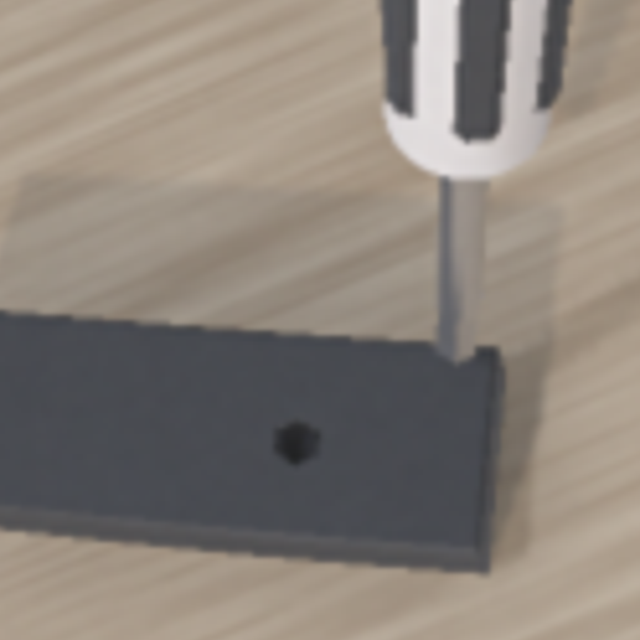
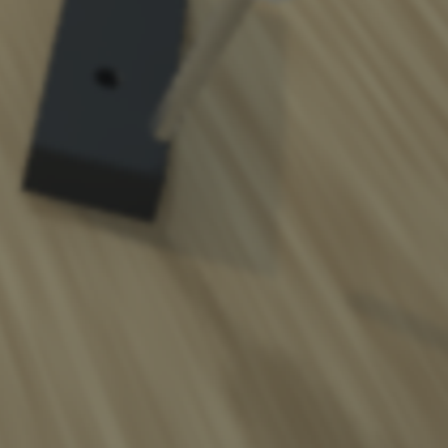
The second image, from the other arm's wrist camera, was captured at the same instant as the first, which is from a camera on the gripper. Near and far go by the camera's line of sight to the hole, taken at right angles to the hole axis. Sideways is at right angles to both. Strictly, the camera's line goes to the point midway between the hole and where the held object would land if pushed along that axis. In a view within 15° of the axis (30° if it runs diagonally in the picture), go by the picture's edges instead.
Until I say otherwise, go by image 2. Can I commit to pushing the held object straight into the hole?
Not yet. Swing the held object's top 10.8 degrees to the left and 5.6 degrees away from the viewer, pivoting on its lower end. Roll it 3.2 degrees clockwise, as seen from its top. Move the held object 12 mm to the left and 18 mm away from the viewer. Then guide it straight in.
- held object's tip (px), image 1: (456, 345)
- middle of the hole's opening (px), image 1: (297, 440)
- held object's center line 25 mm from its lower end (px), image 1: (461, 230)
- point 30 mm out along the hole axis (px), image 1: (244, 361)
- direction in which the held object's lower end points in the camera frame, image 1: [-0.12, 0.59, 0.80]
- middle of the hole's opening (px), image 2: (107, 77)
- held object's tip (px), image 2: (160, 130)
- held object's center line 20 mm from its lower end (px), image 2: (200, 62)
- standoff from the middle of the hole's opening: 7 mm
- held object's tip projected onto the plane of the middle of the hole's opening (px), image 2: (153, 159)
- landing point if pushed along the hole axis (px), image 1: (462, 364)
